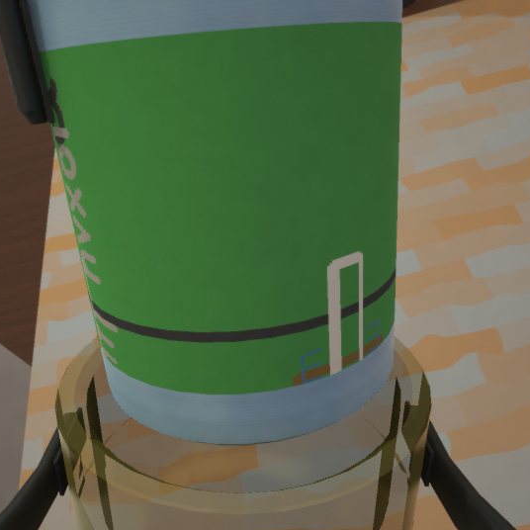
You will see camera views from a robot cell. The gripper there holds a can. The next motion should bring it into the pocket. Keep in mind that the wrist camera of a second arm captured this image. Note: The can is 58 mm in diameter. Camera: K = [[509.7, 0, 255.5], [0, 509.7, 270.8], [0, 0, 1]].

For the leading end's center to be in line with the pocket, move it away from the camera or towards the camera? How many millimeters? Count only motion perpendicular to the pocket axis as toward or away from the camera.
towards, 0.6 mm
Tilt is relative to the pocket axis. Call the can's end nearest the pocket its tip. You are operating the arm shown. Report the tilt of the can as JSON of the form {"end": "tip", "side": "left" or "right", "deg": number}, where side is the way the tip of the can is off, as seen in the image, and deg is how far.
{"end": "tip", "side": "right", "deg": 4}
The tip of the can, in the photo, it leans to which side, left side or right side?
right
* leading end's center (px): (251, 356)
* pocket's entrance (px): (244, 366)
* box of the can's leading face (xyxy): [120, 301, 382, 445]
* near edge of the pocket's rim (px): (244, 482)
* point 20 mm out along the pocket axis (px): (243, 279)
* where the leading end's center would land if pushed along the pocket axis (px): (251, 365)
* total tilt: 4°
